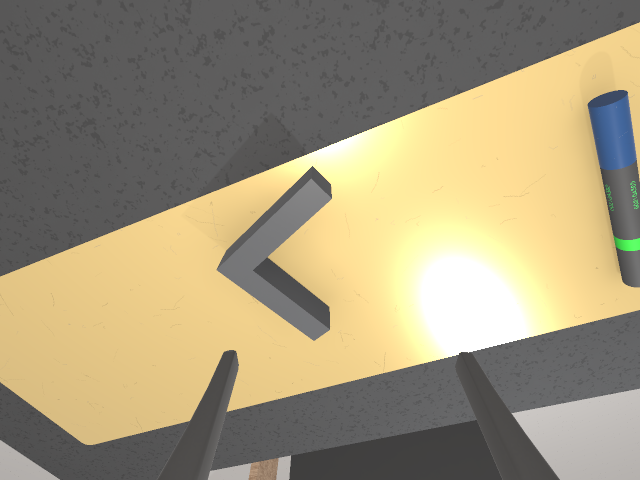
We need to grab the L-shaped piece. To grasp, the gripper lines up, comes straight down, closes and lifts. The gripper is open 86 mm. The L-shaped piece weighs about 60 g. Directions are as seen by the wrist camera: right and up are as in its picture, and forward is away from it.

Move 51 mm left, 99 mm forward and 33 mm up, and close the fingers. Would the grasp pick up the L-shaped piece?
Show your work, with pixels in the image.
Open fingertips: (201, 258) and (323, 259)
Their height above the table: 7 mm
Way in: clear.
The fingers overlap it by 17 mm from their tips.
Width at the pads: 30 mm
Once gripped, the pads press on it about 20° from head-on.
Weight: about 60 g
Center of mass: (279, 261), 24 mm horizontally from the middle of where it's gripped
The pads can hold that.
Answer: Yes

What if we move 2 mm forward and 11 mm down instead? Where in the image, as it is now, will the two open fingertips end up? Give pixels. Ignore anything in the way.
(239, 384) and (454, 386)

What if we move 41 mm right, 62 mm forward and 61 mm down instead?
(334, 422) and (481, 423)
